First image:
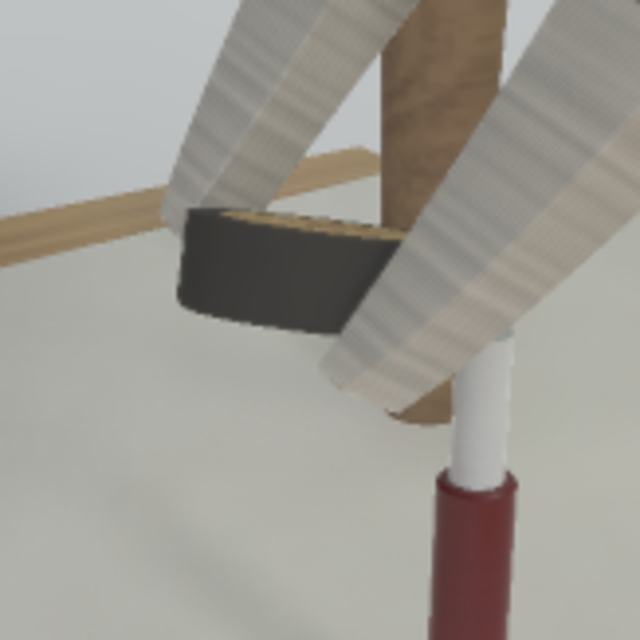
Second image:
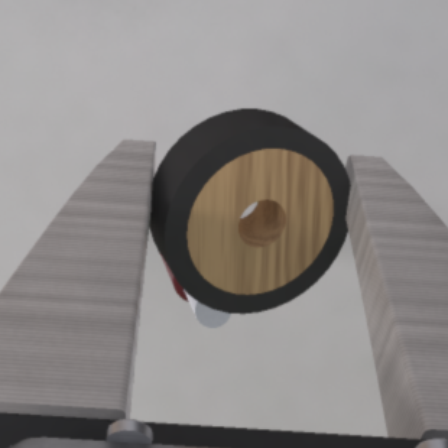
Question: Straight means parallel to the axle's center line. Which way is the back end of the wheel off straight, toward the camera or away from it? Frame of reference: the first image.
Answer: Away from the camera, by 17.2°.

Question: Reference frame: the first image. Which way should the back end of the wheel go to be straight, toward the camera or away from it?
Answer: Toward the camera, by 17.2°.

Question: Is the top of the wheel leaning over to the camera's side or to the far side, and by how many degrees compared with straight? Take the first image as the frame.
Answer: To the far side, 17.2 degrees.

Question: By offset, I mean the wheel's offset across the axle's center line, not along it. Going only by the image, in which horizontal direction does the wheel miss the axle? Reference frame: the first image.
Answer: Leftward

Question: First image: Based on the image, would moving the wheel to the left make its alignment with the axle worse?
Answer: Yes

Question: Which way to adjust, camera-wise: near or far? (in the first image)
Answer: Far.

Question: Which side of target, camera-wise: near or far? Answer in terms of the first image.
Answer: Near.

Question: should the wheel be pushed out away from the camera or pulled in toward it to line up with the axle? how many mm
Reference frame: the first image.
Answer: pushed out away from the camera, 11.0 mm

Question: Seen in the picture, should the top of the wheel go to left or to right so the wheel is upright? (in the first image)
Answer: left
